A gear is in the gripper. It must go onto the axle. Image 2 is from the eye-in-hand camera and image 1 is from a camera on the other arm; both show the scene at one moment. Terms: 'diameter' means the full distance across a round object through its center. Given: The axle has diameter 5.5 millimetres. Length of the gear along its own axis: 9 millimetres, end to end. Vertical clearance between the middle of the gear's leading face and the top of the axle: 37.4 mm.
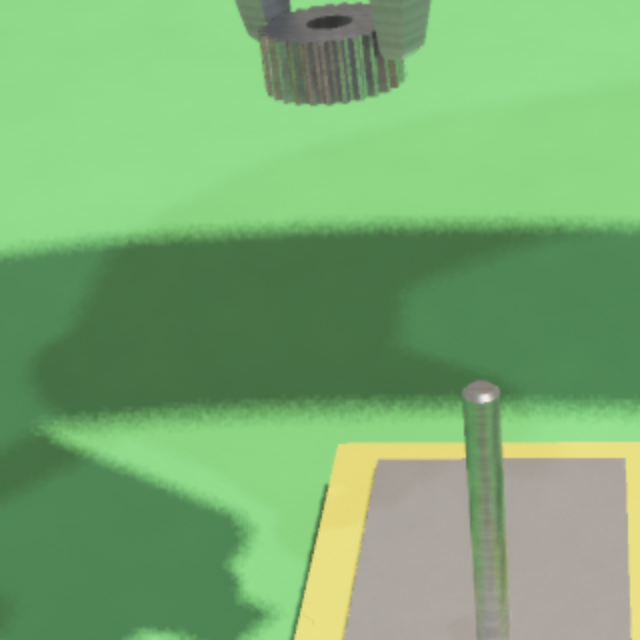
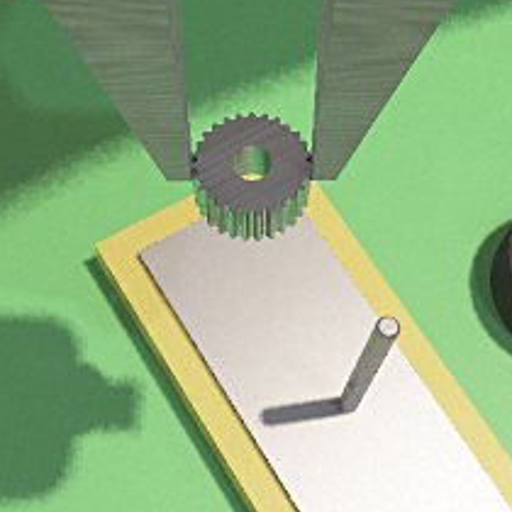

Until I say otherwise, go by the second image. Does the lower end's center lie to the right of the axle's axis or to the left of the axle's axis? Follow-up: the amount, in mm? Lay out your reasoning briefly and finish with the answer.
Lower end at (251, 190), axle at (388, 326)
Gap along the axis ≈ 37.4 mm
Pushed straight on, it lands at (240, 274)
Its miss has a component of 156.8 px to the left
Scale that way ≈ 4.63 px/mm
Offset = 156.8 / 4.63 = 33.9 mm
Answer: 33.9 mm left
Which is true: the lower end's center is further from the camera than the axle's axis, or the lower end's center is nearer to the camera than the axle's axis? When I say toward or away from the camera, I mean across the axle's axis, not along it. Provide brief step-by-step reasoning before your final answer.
The second image: lower end at (251, 190), axle at (388, 326)
The first image: lower end at (336, 82), axle at (480, 388)
Let g be the gap along the axis, d the offset away from the second image's camera, and s the offset to the right in the second image
s ≈ -33.8 mm
In the second image it looks 10.6 mm out along the axis: 0.41 g + 0.9 d + 0.17 s = 10.6
In the first image it looks 46.5 mm out along the axis: 0.85 g + 0.31 d - 0.43 s = 46.5
Solving: g = 37.2 mm, d = 1.2 mm
Answer: Further
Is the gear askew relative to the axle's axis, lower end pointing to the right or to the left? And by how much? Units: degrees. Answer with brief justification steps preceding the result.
Lower end at (251, 190)
10 mm back along its center line: (251, 160)
If it were straight, that would be at (255, 162)
The difference has a component of 4.5 px to the left
At about 5.72 px/mm, that's 4.5 / 5.72 = 0.8 mm
Its tail end leans asin(0.8 / 10) = 5° that way, so its lower end points to the right
Answer: 5° right
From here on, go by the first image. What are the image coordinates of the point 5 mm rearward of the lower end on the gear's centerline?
(332, 51)
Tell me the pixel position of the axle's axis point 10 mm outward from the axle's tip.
(477, 327)
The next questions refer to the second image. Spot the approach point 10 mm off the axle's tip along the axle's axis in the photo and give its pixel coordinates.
(397, 308)
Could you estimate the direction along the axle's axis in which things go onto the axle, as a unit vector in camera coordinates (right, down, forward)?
[-0.05, 0.36, 0.93]
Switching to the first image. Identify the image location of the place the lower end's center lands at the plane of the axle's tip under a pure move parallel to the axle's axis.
(355, 301)
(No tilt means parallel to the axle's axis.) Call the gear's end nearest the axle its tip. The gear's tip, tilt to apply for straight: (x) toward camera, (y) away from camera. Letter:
y
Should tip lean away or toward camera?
away
